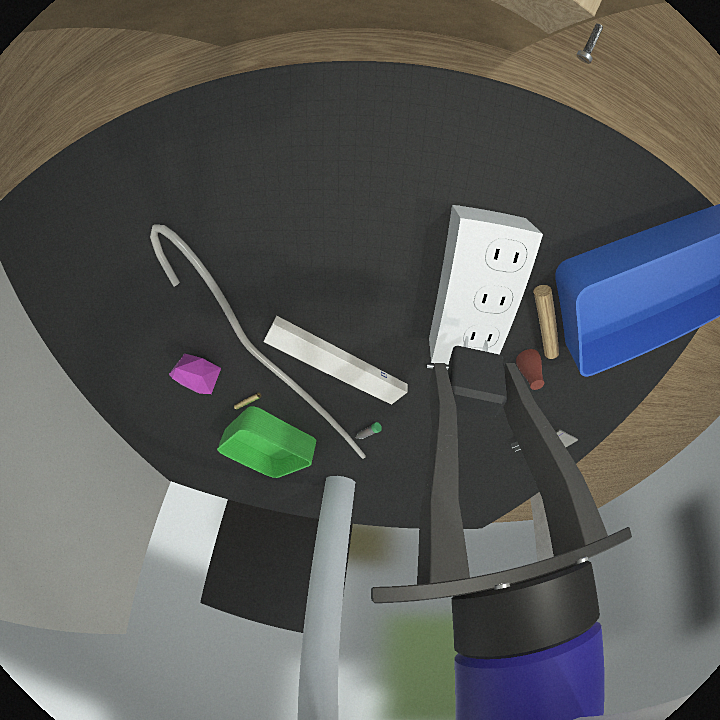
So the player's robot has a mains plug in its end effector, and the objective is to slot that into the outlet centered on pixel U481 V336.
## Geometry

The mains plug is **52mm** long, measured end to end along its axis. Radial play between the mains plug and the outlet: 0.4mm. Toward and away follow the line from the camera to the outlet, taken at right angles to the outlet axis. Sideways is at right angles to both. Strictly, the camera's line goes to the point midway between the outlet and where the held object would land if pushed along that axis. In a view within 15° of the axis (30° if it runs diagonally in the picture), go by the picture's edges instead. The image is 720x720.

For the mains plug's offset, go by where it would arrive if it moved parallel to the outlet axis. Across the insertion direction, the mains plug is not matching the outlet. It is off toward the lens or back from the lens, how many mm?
Toward the lens, 13.7 mm.
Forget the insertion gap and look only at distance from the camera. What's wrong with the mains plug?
Too close to the camera.
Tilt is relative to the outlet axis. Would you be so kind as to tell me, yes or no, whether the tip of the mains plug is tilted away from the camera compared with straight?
Yes
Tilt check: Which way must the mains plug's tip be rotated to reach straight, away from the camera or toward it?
The tip must be rotated 6° toward the camera.
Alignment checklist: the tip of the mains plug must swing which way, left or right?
left
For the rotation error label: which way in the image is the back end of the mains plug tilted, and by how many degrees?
Left, 8°
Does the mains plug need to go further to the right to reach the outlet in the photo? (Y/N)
Y
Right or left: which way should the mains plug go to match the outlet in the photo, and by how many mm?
Right, 4.7 mm
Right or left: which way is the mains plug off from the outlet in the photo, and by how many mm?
Left, 4.7 mm
